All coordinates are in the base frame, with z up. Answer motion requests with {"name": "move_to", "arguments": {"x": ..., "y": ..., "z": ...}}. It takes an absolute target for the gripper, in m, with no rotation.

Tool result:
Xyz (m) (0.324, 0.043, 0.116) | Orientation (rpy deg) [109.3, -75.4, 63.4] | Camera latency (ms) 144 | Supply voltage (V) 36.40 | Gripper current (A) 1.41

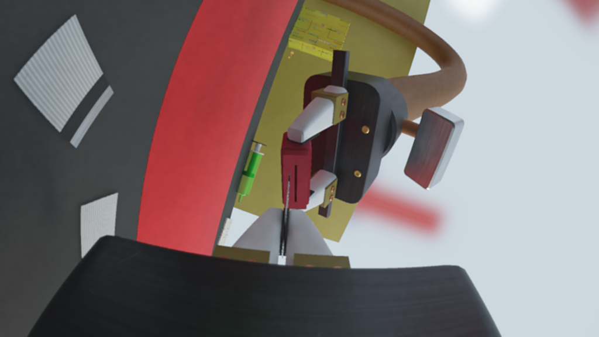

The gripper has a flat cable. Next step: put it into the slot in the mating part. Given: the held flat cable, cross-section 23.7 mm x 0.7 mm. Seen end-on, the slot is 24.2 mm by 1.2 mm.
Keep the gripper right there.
{"name": "move_to", "arguments": {"x": 0.324, "y": 0.043, "z": 0.116}}
